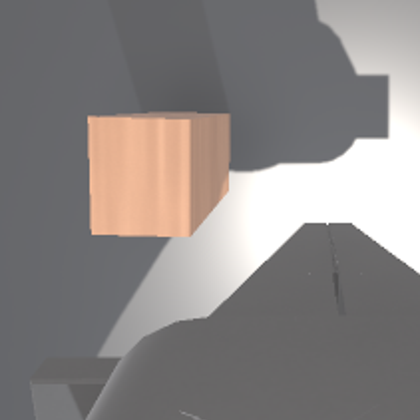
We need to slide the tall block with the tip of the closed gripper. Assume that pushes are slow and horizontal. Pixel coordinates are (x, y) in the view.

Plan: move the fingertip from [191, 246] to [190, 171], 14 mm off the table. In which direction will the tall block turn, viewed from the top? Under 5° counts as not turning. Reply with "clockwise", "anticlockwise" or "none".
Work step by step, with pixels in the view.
In the view, it goes mostly up.
The center of mass is at [174, 162]. Projected to the push's height, it's at [190, 154].
The push's line passes through the center of mass.
Pushing up, through the center of mass, slides it with almost no turn.
Answer: none
